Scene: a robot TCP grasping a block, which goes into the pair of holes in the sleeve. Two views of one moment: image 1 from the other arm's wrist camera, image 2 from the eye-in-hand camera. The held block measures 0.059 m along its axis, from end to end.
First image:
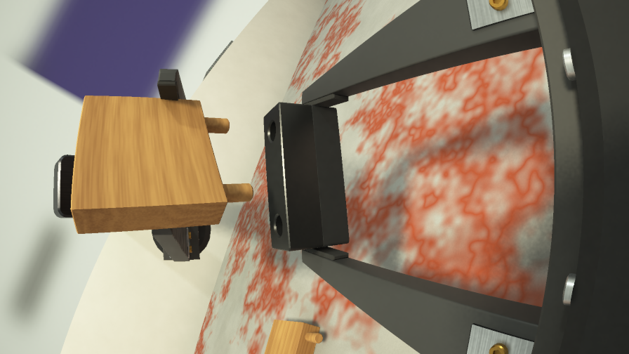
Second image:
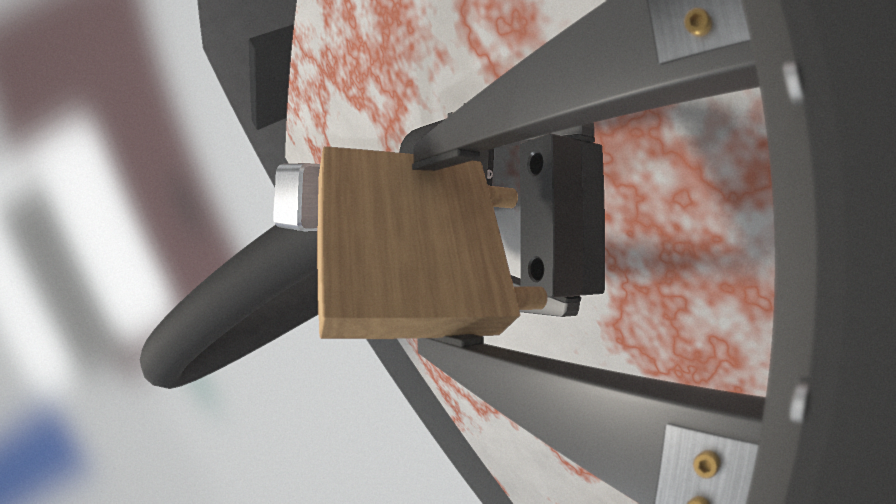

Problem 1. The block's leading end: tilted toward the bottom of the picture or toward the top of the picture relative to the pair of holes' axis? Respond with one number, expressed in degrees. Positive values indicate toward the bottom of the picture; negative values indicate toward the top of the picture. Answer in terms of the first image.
0

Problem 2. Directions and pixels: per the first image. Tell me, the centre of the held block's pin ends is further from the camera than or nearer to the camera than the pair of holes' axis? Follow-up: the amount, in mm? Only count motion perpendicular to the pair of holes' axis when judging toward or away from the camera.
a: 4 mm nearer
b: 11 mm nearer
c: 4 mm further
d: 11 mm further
d

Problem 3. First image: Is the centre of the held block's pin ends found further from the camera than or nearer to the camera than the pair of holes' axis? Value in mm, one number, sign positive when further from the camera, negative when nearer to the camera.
11

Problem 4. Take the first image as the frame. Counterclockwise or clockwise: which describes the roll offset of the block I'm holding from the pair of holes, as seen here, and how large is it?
Counterclockwise, 32°.

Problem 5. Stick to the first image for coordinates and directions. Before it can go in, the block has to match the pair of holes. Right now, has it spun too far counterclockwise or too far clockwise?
counterclockwise

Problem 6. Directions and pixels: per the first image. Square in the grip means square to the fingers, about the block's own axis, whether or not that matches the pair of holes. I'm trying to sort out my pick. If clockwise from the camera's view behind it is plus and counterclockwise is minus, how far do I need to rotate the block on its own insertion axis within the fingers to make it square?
32°

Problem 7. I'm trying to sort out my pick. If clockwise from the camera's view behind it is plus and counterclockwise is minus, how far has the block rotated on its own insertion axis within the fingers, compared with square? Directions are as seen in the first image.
-32°

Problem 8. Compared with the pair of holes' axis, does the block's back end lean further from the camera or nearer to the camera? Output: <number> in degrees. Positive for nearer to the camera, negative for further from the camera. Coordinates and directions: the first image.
8
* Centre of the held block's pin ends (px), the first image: [237, 156]
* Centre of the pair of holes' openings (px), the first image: [274, 177]
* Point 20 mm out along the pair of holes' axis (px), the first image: [219, 178]
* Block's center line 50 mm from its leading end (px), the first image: [103, 156]
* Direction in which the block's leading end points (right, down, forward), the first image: [0.81, -0.02, 0.59]
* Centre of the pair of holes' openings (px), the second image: [535, 215]
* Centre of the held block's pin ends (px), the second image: [527, 245]
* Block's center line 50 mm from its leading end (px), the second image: [355, 236]
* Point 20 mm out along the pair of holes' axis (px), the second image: [483, 212]
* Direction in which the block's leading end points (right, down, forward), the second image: [0.94, 0.04, 0.34]
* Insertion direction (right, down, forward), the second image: [0.89, 0.01, 0.46]
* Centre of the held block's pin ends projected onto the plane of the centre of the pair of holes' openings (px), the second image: [555, 245]
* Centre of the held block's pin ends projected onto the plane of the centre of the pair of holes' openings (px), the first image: [264, 156]

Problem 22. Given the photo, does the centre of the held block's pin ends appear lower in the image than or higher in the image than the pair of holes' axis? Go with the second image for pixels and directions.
Lower

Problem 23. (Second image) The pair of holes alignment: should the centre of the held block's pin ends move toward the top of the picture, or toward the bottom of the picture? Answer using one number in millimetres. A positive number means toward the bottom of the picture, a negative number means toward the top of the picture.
-9
